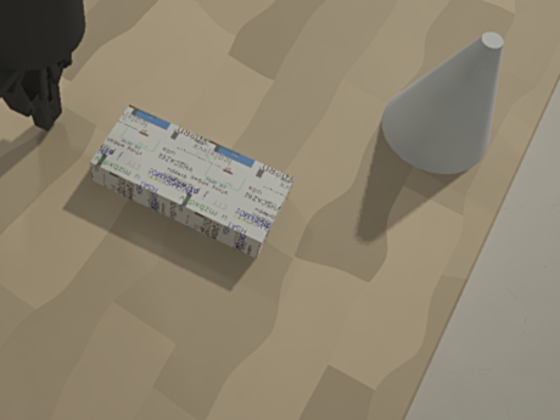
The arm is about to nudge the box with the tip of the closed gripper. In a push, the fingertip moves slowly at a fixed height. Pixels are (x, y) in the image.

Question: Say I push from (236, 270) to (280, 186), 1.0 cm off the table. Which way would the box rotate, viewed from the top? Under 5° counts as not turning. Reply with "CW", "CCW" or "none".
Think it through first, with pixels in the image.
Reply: In the image, it goes mostly up.
The center of mass is at (191, 179).
The push's line passes right of the center of mass.
Pushing up, right of the center of mass, turns it counterclockwise.
Answer: CCW
